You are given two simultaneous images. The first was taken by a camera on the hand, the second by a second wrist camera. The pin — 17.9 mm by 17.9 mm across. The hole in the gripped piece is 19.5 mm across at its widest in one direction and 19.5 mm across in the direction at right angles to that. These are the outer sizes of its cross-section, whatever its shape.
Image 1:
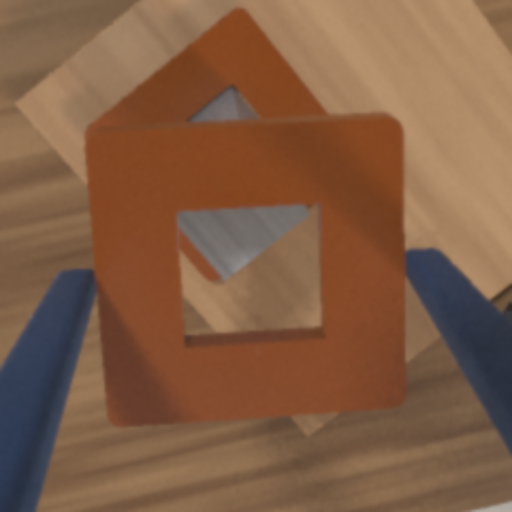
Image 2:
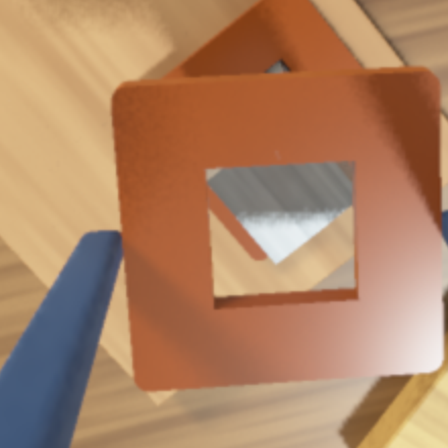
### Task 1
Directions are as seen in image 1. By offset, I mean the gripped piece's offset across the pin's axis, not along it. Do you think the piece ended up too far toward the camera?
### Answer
No

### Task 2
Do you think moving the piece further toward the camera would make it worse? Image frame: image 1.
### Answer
No
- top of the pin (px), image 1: (233, 207)
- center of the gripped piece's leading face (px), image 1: (250, 266)
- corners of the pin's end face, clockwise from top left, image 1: (155, 200), (241, 132), (309, 214), (224, 280)
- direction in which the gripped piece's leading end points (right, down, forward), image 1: [-0.07, -0.23, 0.97]
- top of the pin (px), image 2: (284, 189)
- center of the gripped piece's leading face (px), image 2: (282, 225)
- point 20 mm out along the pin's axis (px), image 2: (292, 230)
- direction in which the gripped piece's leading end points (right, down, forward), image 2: [-0.07, -0.23, 0.97]
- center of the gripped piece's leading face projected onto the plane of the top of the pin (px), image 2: (274, 177)
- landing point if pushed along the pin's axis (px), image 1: (242, 219)

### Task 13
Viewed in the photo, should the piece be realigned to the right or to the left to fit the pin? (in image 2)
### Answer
Right

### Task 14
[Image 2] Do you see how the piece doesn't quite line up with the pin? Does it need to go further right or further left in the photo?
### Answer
It needs to go further right.
